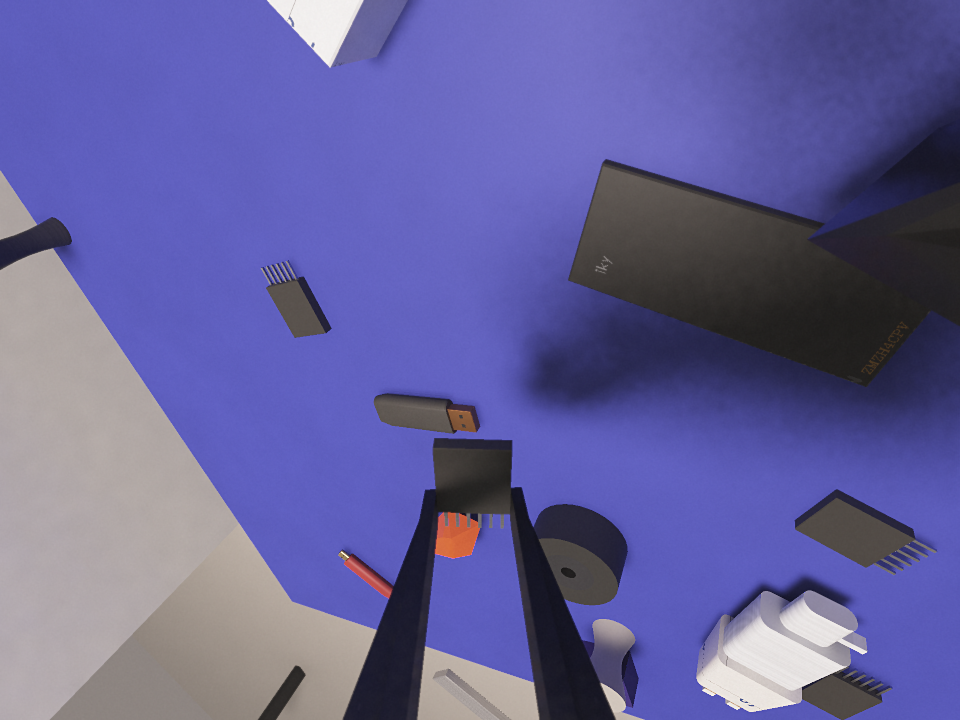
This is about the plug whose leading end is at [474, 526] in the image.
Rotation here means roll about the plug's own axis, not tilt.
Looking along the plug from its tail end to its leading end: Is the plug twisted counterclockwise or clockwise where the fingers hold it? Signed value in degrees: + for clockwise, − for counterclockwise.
+4
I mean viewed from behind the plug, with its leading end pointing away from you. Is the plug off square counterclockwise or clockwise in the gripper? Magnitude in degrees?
Clockwise, 4 degrees
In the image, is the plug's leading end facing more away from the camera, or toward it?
Away
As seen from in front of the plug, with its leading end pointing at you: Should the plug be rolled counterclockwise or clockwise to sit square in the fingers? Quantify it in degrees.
Clockwise, 4 degrees
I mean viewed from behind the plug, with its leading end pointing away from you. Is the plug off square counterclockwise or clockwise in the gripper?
Clockwise
